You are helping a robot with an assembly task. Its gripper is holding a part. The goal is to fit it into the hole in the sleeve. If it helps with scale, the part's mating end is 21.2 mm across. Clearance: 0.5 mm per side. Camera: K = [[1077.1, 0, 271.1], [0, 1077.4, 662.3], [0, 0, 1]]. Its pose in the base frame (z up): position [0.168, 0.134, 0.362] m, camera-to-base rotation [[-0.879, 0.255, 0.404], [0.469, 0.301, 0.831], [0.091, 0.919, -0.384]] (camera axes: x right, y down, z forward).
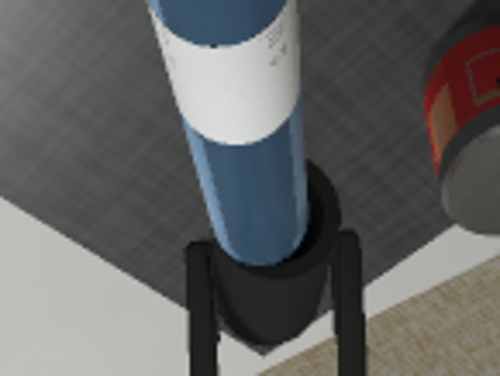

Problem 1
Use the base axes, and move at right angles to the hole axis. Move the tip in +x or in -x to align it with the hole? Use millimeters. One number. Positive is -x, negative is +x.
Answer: 5
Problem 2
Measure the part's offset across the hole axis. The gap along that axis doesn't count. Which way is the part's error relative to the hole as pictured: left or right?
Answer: Left
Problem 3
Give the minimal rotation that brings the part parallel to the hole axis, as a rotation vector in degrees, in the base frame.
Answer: [-2, -1, -5]
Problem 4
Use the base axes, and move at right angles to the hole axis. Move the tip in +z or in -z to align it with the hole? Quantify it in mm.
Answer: -z, 4 mm
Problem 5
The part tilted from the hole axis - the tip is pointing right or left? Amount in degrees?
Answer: right, 6°
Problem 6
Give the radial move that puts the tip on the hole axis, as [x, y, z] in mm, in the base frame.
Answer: [-4.9, 0.4, -4.4]
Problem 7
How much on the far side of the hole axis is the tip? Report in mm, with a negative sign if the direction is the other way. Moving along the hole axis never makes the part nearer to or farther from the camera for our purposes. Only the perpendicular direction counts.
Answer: -6
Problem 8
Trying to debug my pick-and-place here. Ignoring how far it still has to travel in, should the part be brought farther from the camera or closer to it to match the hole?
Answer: Farther
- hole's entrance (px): [276, 215]
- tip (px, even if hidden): [260, 218]
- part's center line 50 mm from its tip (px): [241, 105]
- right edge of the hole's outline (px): [324, 220]
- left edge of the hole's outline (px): [229, 209]
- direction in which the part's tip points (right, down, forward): [0.06, -0.02, 1.00]
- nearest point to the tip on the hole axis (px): [278, 195]
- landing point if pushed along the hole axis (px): [259, 237]
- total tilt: 6°
